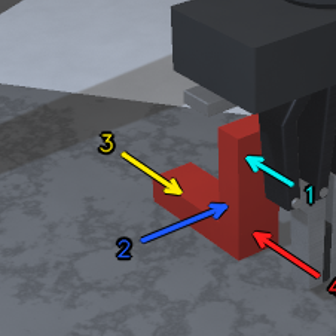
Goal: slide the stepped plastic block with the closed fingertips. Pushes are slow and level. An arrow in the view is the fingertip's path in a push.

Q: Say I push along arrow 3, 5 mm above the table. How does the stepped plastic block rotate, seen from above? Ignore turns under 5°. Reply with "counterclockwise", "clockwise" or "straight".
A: straight
